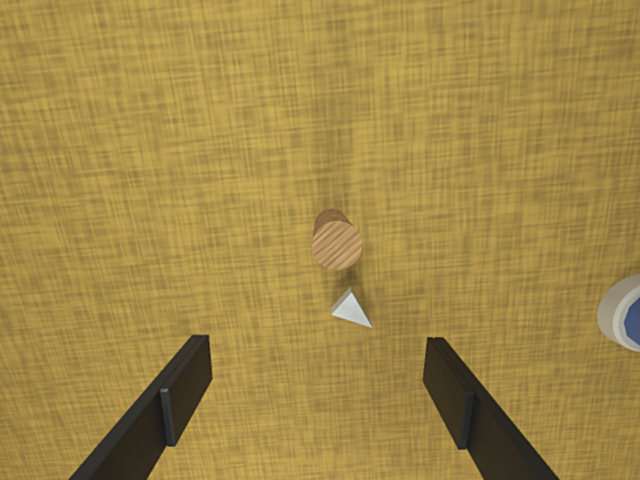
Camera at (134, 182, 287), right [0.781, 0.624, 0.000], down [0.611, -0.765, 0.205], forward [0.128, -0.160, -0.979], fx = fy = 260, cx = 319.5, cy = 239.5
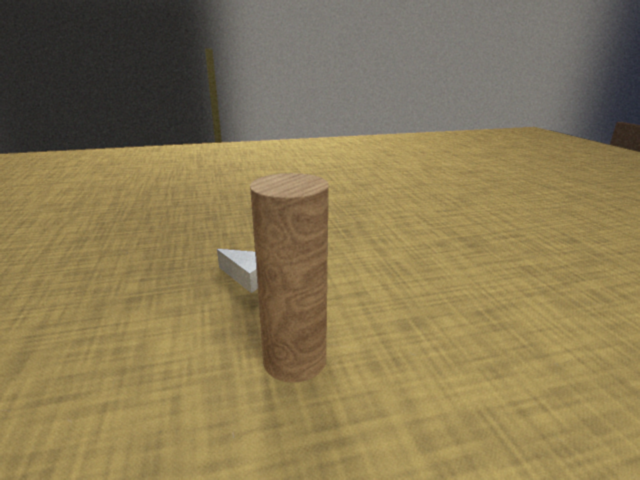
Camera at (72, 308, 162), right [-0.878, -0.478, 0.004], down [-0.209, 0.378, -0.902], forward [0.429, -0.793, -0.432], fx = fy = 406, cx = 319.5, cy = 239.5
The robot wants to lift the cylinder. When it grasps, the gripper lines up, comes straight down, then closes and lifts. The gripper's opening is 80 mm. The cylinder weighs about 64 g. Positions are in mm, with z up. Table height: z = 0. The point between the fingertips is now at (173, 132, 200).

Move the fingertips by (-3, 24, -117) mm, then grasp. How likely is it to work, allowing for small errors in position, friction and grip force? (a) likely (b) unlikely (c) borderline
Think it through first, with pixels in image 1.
Open fingertips: (284, 239) and (384, 241)
Their height above the table: 84 mm
Way in: clear.
The fingers overlap it by 21 mm from their tips.
Width at the pads: 35 mm
Once gripped, the pads press on it head-on.
Weight: about 64 g
Center of mass: (333, 232), 1 mm horizontally from the middle of where it's gripped
The pads can hold that.
Answer: a

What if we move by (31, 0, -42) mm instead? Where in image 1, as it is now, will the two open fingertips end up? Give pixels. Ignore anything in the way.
(290, 338) and (435, 340)

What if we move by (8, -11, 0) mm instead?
(213, 387) and (420, 389)

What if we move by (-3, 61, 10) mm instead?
(303, 231) and (569, 234)

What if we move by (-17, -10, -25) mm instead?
(190, 316) and (361, 318)

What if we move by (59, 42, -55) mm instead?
(373, 301) and (509, 303)

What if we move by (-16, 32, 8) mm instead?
(214, 275) and (466, 278)

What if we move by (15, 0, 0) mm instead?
(243, 377) and (452, 380)

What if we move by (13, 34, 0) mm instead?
(294, 312) and (515, 314)
